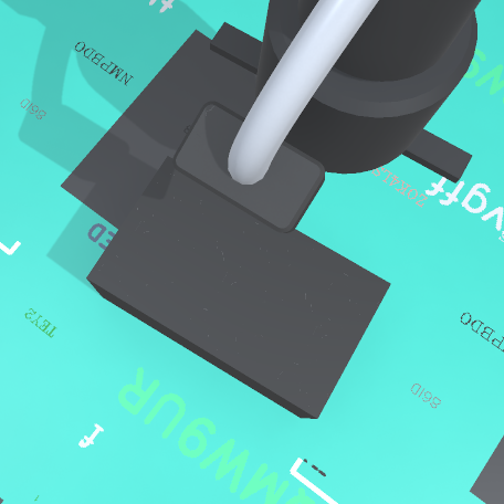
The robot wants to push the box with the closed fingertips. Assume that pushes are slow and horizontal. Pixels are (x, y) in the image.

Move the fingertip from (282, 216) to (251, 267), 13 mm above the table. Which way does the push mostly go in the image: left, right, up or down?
down

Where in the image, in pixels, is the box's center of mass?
(236, 291)

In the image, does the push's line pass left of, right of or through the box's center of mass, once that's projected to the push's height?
Through it

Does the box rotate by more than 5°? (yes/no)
no
